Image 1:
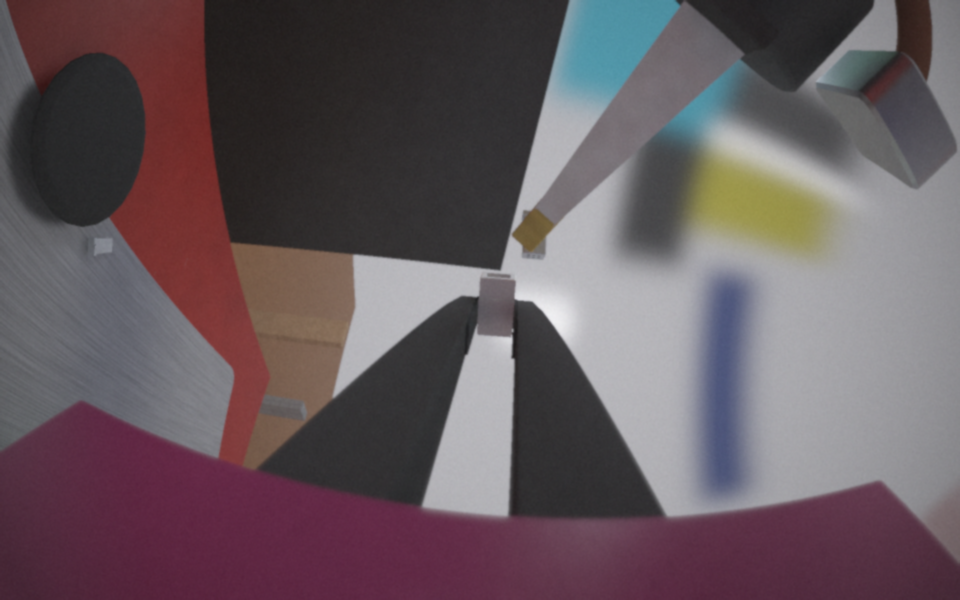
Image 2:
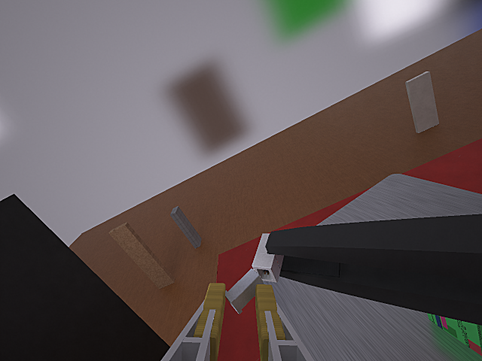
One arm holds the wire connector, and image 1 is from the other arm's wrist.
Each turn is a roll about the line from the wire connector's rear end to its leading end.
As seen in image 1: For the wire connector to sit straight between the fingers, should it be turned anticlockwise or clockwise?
anticlockwise
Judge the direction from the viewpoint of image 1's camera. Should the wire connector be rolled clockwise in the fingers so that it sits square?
no
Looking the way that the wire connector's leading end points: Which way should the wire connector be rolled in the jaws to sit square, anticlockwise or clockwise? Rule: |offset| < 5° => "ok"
clockwise
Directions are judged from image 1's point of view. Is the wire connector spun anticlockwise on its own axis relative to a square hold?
no
